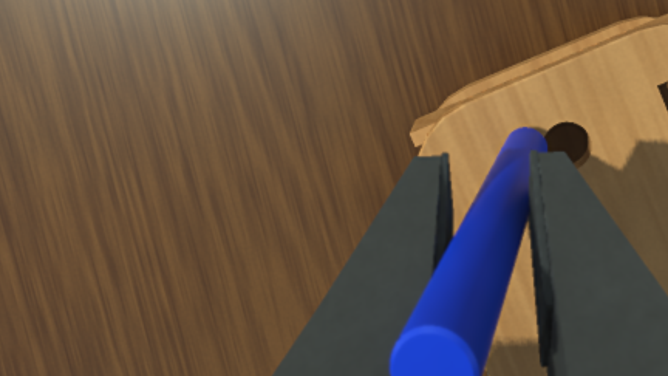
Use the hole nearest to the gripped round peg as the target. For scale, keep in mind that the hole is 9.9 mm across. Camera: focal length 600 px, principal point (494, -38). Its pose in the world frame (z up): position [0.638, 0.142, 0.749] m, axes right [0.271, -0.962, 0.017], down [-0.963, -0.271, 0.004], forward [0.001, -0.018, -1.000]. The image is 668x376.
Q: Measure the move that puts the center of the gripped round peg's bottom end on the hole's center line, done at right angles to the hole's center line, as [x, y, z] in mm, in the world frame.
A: [1.8, -8.1, 0.0]
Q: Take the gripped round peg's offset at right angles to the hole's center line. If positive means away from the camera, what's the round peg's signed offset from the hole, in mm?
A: -3 mm
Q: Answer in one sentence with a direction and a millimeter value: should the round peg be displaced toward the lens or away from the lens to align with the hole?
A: It should be displaced 3 mm away from the lens.
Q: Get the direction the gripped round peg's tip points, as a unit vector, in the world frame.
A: [0.06, -0.19, -0.98]
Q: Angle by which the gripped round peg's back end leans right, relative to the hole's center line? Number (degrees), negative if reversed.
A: -11
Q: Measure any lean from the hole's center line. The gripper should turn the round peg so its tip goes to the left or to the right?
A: So the tip goes to the left.
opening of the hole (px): (567, 146)
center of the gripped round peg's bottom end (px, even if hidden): (526, 147)
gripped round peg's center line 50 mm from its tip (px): (469, 286)
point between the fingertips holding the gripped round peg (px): (490, 184)
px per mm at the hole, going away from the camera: 5.0
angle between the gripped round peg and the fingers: 36°
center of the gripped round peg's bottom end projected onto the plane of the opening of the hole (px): (525, 144)
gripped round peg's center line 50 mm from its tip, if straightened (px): (557, 287)
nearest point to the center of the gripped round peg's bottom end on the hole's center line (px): (568, 150)
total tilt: 11°
